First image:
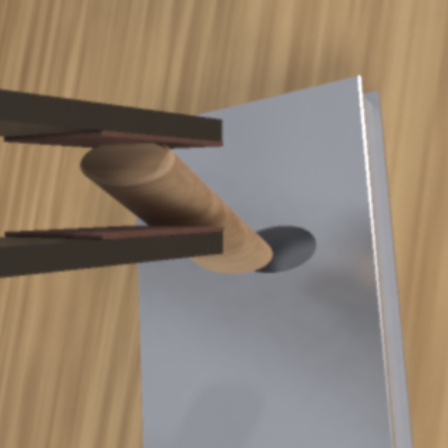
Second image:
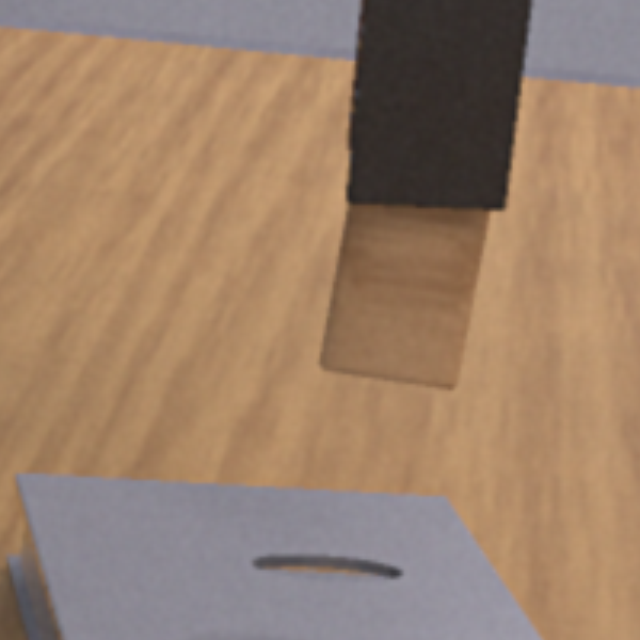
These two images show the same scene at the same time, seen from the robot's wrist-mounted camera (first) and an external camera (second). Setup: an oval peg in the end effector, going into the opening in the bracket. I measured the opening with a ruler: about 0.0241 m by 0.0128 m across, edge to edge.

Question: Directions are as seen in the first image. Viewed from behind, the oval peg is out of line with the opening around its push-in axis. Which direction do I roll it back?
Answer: Counterclockwise

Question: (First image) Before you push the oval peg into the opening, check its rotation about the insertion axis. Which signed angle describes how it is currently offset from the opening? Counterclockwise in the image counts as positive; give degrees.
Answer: -9°

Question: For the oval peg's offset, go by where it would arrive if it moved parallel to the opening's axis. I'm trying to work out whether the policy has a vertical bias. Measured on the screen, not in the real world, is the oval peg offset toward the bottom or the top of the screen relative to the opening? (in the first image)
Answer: Bottom

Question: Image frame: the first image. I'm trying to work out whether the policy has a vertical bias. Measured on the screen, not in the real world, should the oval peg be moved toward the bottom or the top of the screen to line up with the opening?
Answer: Top

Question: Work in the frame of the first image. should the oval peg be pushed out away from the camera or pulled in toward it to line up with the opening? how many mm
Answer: pushed out away from the camera, 6 mm

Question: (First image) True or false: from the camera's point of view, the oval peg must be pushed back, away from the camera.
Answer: True

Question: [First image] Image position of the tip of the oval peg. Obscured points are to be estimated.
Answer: [232, 254]

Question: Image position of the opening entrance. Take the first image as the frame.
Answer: [275, 249]

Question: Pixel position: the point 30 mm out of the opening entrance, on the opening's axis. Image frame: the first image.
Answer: [221, 233]

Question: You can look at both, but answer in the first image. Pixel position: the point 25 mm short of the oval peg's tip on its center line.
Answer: [185, 213]

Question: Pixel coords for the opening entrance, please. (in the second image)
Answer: [326, 568]

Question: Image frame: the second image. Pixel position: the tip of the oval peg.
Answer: [386, 380]

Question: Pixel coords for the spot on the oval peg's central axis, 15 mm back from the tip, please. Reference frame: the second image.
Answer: [405, 280]

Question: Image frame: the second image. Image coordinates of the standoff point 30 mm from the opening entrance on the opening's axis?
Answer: [353, 381]

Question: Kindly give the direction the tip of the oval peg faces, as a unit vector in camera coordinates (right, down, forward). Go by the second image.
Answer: [-0.14, 0.97, 0.21]

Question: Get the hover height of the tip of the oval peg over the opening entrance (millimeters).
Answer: 32

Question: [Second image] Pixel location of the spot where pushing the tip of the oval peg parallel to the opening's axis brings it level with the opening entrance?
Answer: [357, 581]

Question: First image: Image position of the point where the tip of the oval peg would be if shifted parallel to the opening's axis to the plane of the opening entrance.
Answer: [289, 269]
